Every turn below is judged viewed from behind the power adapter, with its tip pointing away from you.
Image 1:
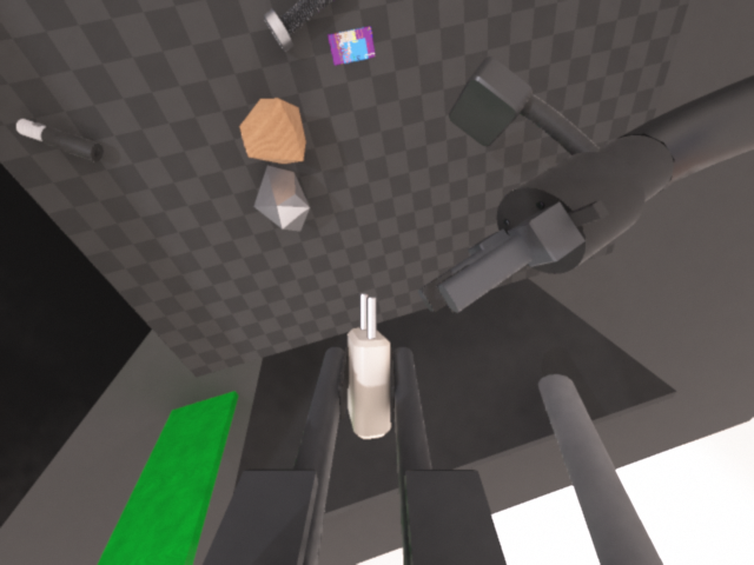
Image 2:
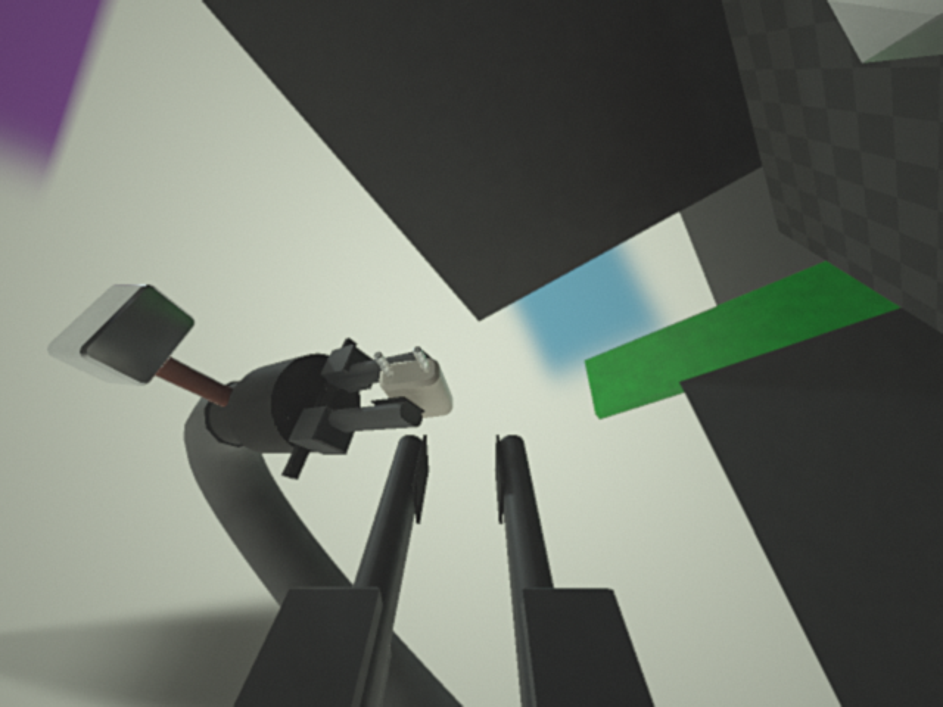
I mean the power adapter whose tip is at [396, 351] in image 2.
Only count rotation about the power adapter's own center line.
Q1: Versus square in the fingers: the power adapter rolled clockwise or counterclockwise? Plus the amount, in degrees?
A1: Clockwise, 14°
